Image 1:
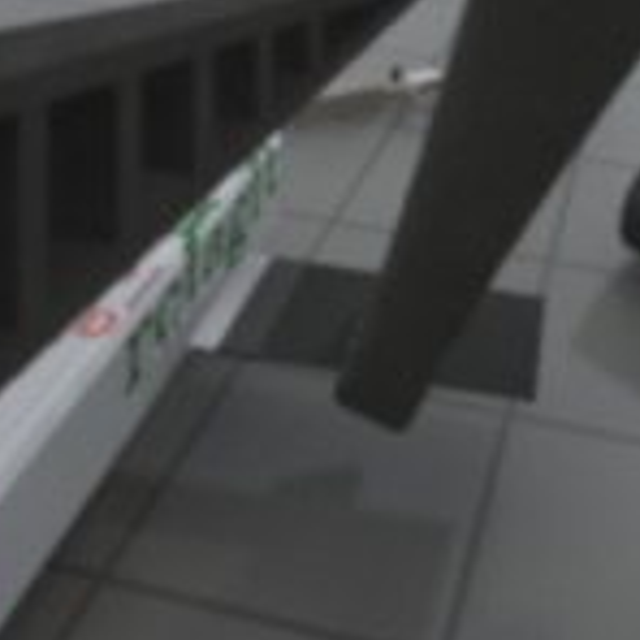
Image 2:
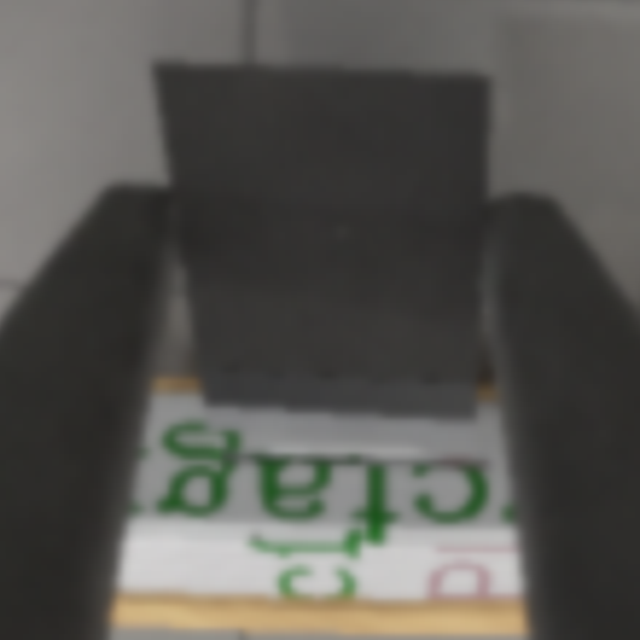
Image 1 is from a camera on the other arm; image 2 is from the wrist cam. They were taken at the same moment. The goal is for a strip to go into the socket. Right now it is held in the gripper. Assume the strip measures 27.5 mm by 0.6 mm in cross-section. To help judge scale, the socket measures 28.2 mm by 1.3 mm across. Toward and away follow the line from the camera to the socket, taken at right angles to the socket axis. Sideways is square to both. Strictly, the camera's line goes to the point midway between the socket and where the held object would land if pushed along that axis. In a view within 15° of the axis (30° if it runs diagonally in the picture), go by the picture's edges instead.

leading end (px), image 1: (220, 296)
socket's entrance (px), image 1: (196, 296)
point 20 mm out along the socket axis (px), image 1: (323, 319)
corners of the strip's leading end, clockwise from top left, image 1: (247, 253), (247, 257), (188, 346), (188, 342)
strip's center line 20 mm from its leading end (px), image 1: (348, 316)
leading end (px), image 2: (340, 436)
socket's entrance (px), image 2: (356, 458)
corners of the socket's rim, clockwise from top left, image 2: (220, 449), (491, 456), (492, 466), (220, 459)
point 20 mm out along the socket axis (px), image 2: (363, 336)
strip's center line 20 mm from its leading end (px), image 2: (333, 308)
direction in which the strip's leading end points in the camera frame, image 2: [0.03, 0.69, 0.72]
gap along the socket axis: 3.1 mm
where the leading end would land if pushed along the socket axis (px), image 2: (339, 453)
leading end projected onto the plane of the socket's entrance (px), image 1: (201, 293)
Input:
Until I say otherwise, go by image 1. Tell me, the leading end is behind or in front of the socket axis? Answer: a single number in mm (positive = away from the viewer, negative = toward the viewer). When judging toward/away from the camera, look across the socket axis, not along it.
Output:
1.7
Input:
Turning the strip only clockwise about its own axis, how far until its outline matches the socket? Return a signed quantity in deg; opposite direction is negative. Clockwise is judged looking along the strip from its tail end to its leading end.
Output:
-5
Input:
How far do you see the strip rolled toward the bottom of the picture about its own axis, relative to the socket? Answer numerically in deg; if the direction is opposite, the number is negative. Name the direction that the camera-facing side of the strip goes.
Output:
-5
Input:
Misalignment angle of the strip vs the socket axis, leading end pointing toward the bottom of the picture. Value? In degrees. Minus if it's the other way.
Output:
1
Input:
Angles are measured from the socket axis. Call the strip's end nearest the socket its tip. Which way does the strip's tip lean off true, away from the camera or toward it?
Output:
Toward
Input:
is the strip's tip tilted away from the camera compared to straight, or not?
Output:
no
